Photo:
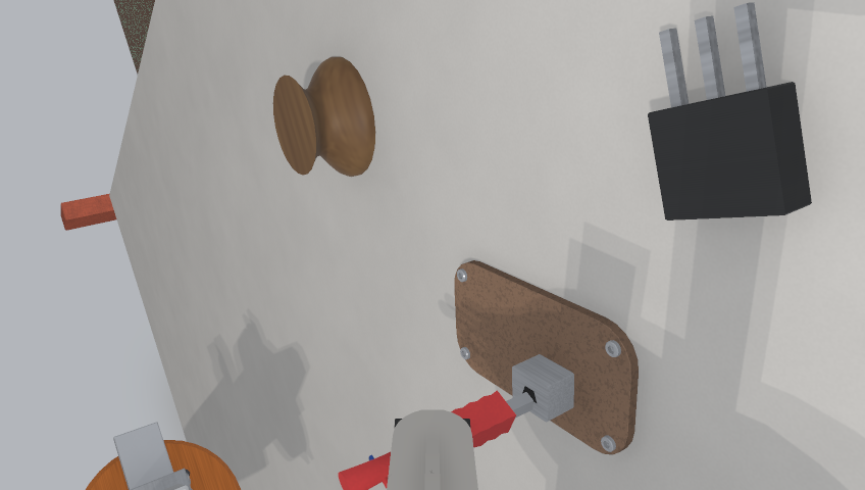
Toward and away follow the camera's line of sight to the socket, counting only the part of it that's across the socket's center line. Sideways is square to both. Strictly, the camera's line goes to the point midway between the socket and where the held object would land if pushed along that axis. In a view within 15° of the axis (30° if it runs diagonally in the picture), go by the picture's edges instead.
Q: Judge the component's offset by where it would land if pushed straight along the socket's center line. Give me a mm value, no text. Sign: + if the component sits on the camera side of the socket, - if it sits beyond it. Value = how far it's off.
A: 1
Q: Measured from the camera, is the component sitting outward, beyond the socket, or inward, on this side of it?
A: Inward
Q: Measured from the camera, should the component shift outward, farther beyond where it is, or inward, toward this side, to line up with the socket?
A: Outward
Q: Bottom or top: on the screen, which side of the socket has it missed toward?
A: bottom
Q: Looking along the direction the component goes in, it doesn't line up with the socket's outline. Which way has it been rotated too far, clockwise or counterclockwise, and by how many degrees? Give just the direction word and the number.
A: clockwise 24
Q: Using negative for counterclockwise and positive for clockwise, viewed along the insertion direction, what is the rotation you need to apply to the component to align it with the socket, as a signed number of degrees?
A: -24°
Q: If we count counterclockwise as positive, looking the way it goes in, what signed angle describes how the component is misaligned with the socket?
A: -24°
